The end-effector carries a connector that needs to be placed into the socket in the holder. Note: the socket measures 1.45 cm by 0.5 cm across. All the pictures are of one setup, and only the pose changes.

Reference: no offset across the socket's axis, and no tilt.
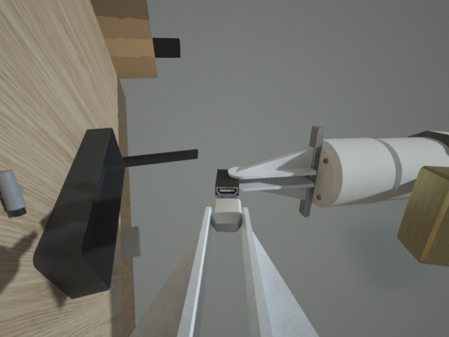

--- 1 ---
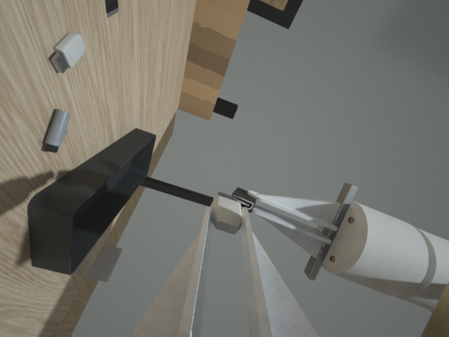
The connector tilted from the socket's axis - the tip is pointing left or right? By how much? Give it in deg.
9° left
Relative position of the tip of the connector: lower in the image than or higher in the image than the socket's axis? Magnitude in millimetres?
5 mm higher
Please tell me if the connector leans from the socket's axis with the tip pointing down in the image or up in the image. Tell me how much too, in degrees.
19° up
